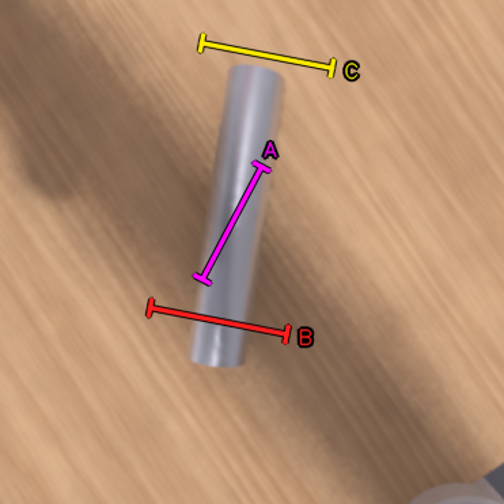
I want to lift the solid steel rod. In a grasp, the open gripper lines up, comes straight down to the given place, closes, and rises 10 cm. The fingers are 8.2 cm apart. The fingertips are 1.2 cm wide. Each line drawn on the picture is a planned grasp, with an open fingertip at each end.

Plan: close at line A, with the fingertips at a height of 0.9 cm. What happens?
A finger hits the solid steel rod on the way in.
